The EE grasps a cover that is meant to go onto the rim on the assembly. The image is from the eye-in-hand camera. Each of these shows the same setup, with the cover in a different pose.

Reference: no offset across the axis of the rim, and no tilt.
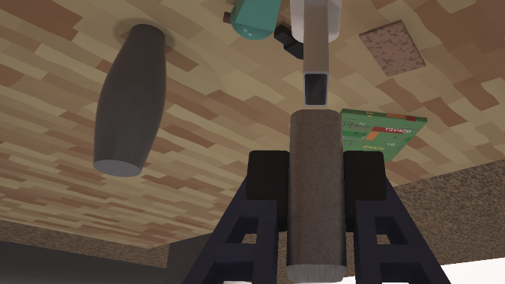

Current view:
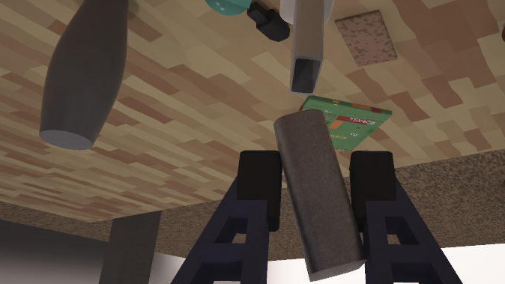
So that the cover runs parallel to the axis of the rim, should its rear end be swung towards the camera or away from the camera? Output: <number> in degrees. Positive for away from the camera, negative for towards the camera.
-1

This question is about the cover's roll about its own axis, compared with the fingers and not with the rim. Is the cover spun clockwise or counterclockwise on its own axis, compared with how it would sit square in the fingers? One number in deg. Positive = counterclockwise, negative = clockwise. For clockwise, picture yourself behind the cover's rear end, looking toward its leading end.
0

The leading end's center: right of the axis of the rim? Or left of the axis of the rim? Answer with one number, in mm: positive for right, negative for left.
-1

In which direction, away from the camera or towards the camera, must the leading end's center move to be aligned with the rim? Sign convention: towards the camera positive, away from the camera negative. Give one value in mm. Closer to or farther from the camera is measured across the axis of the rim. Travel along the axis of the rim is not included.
+8

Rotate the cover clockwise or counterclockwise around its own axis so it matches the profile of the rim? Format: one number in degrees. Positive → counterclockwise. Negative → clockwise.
-7
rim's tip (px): (305, 77)
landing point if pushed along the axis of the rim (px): (300, 95)

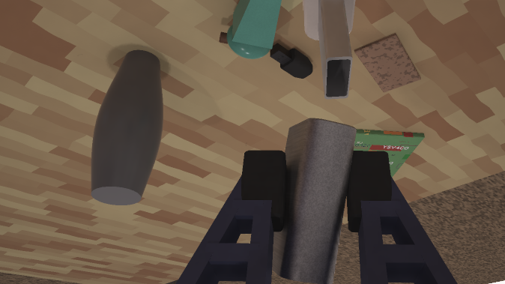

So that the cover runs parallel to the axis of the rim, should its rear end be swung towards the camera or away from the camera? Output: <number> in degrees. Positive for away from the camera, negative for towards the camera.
-21

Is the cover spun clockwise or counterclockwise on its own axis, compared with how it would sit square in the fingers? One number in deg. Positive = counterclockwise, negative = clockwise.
-17

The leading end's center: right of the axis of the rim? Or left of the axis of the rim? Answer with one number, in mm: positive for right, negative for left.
-5

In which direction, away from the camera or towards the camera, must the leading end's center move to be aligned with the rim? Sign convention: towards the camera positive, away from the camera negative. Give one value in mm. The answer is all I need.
+2

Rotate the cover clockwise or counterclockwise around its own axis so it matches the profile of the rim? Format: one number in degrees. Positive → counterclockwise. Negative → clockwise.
+19
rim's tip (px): (337, 79)
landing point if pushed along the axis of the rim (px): (317, 85)

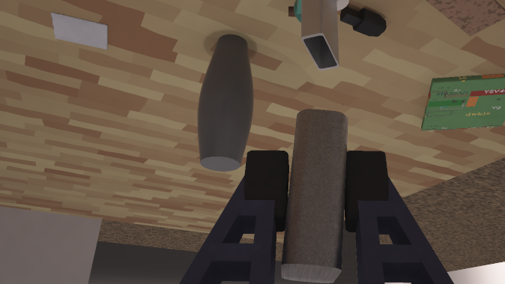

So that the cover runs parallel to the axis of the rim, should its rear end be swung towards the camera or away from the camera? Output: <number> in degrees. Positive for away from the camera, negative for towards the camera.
0

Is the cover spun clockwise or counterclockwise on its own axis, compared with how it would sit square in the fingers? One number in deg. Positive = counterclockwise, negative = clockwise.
-3

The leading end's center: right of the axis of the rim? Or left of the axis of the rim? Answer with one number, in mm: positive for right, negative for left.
0

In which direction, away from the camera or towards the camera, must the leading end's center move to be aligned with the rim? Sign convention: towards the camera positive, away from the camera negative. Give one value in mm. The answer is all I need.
-3

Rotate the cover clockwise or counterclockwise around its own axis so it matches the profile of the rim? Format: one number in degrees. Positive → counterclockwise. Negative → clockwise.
+22
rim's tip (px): (320, 53)
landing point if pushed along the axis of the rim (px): (319, 45)
